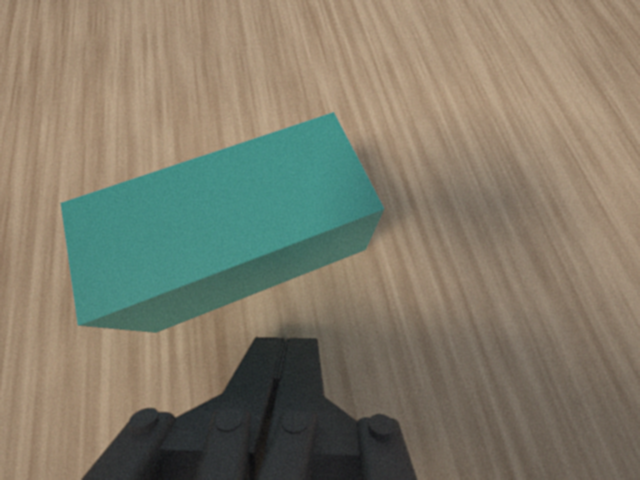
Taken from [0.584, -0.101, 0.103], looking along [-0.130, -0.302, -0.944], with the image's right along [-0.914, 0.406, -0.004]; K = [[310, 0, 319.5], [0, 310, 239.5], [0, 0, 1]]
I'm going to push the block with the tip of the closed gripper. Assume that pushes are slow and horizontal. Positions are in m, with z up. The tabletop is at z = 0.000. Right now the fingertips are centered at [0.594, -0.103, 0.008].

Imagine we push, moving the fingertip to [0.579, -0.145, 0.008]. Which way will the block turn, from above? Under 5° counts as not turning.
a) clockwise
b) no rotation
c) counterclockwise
c
